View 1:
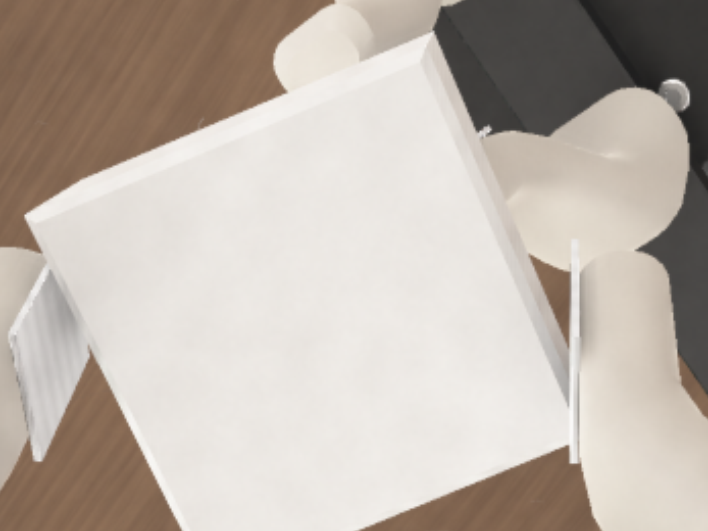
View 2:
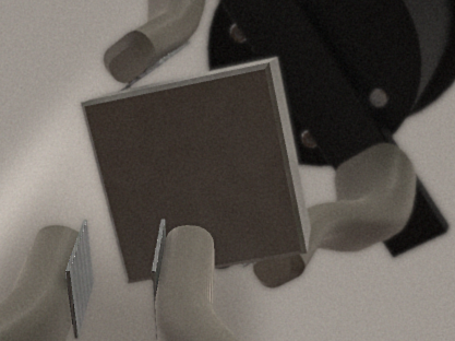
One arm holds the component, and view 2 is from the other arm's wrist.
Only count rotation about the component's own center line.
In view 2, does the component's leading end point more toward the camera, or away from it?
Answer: Toward

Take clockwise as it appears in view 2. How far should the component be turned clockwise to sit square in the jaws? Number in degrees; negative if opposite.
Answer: -23

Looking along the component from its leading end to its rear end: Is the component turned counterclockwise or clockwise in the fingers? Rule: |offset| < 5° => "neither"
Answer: Clockwise

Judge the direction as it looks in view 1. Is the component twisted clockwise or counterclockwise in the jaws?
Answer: Counterclockwise

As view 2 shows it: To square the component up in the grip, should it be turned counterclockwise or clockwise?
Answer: Counterclockwise
